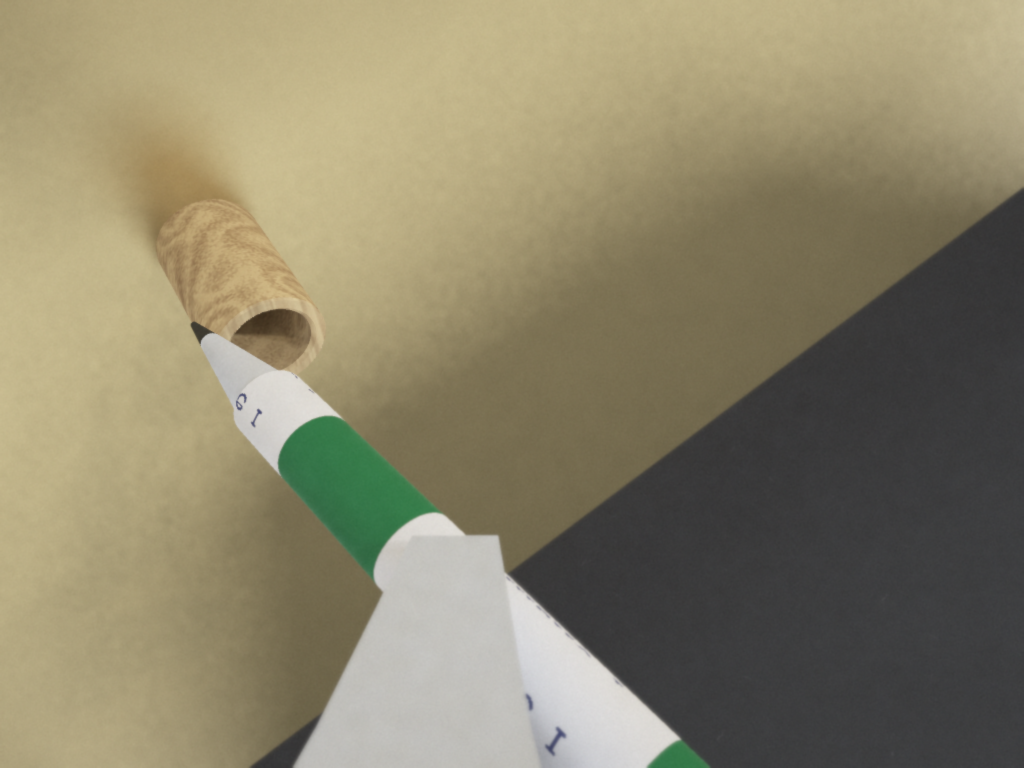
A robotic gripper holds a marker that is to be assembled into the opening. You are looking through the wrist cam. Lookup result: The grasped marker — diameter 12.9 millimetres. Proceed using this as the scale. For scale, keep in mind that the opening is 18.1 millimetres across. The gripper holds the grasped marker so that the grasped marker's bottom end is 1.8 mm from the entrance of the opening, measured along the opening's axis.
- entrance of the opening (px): [272, 345]
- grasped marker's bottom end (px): [193, 324]
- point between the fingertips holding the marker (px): [460, 594]
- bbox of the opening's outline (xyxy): [230, 311, 312, 377]
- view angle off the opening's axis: 45 degrees
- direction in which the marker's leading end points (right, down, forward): [-0.67, -0.48, 0.57]
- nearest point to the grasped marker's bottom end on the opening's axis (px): [276, 350]
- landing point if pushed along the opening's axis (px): [190, 318]
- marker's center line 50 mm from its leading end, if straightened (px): [297, 516]
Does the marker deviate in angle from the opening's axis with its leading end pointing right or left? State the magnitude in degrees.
left, 9 degrees
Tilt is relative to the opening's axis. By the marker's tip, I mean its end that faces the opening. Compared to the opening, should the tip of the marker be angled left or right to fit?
Right.
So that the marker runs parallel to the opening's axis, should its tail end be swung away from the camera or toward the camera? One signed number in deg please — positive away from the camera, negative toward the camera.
7
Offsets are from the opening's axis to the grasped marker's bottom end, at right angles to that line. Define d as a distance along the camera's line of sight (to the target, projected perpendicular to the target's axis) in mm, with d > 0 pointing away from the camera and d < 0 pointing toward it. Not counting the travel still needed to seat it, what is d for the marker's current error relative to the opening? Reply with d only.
-16.5
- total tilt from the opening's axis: 12 degrees
